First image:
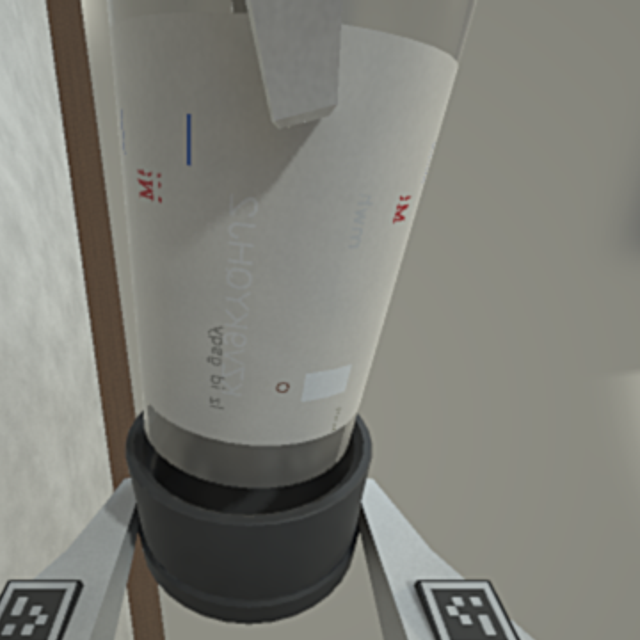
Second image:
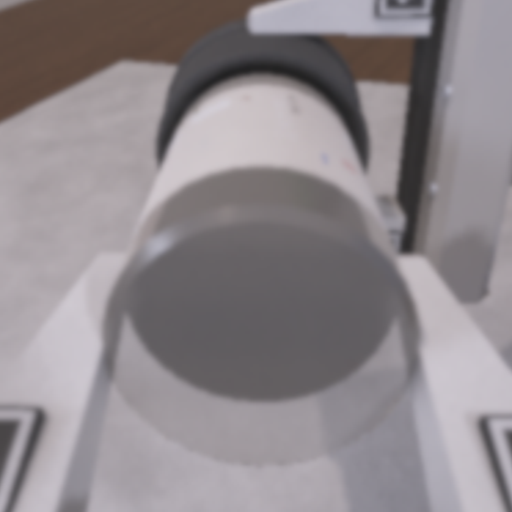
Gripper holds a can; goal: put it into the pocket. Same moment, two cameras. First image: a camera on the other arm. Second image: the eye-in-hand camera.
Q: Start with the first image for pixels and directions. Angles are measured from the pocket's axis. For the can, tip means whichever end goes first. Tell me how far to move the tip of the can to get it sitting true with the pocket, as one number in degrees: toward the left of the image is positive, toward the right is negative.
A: -4.7°
